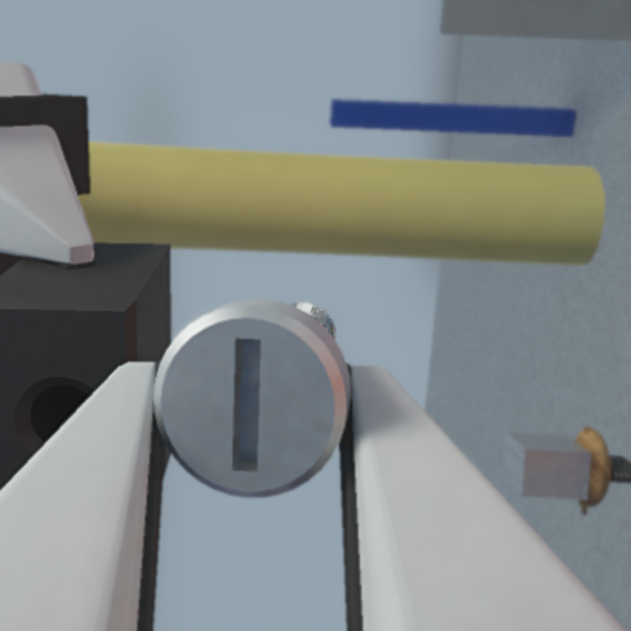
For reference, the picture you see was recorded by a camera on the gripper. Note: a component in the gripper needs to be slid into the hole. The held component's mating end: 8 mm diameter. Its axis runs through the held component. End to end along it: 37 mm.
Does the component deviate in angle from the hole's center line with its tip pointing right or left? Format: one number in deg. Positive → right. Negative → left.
10
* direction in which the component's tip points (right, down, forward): [0.19, -0.11, 0.98]
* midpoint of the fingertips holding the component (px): [252, 374]
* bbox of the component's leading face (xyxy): [270, 302, 335, 368]
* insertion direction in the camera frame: [0.06, -0.25, 0.97]
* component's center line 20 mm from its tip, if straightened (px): [306, 396]
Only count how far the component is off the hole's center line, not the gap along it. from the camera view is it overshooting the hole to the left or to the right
to the right
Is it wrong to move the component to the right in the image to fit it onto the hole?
Yes
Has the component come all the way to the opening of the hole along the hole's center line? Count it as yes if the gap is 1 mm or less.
no
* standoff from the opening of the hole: 8.6 mm
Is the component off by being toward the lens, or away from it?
Toward the lens, 24.1 mm.
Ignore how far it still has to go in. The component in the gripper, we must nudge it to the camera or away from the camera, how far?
Away from the camera, 24.1 mm.
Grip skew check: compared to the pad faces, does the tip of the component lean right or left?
right
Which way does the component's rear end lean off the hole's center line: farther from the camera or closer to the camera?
closer
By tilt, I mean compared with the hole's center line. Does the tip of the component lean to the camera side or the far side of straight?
It leans to the far side, by 5°.
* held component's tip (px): [302, 335]
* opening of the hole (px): [61, 422]
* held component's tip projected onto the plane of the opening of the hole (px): [301, 315]
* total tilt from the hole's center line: 11 deg
